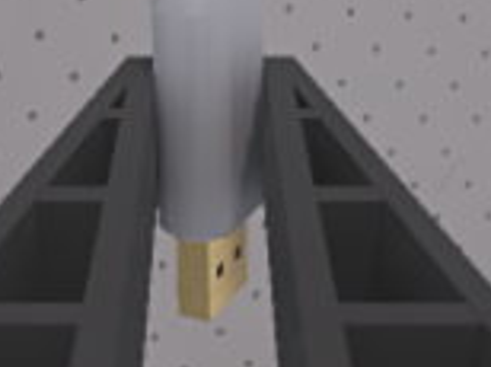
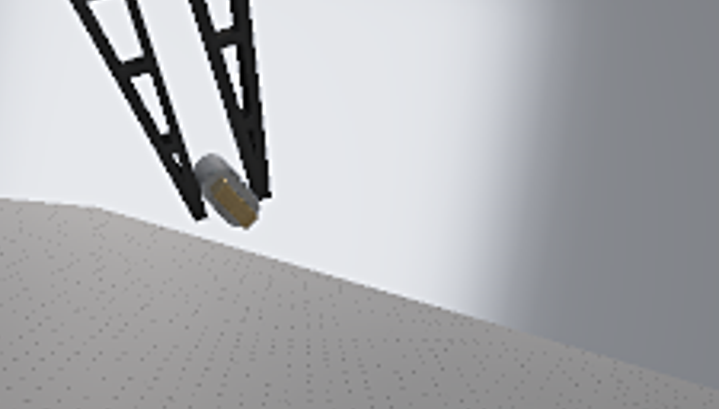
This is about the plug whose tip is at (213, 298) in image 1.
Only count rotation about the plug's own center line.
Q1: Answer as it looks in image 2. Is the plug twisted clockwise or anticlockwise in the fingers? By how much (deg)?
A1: 26 deg anticlockwise
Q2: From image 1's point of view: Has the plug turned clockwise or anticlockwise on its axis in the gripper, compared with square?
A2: Clockwise
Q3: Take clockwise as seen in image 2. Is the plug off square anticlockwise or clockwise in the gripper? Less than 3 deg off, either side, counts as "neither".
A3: Anticlockwise
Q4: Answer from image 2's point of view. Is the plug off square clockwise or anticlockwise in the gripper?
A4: Anticlockwise
